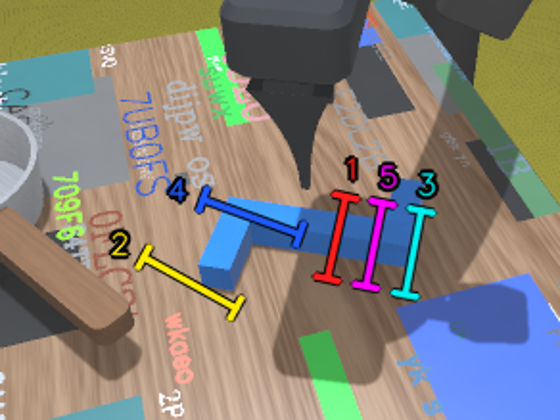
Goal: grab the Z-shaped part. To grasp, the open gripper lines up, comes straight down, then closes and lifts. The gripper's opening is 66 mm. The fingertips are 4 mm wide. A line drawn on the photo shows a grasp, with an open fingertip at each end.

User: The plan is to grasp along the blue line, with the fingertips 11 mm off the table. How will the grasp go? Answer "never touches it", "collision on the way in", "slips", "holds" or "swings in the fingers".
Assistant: collision on the way in
